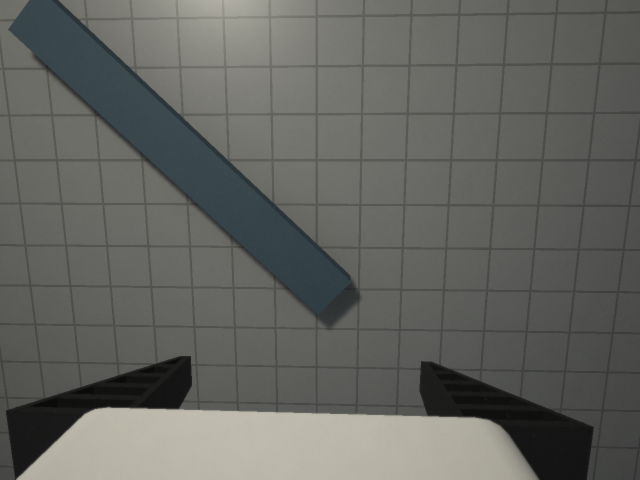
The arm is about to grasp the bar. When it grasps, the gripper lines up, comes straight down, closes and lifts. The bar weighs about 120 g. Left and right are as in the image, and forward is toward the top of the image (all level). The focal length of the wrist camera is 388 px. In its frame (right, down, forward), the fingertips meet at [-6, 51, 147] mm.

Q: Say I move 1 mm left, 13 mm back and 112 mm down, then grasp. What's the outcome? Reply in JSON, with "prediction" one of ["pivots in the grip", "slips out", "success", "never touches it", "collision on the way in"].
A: {"prediction": "slips out"}

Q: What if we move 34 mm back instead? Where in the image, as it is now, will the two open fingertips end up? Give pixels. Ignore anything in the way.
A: [196, 450] and [416, 456]

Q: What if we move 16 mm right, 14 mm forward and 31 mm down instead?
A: [248, 309] and [441, 313]
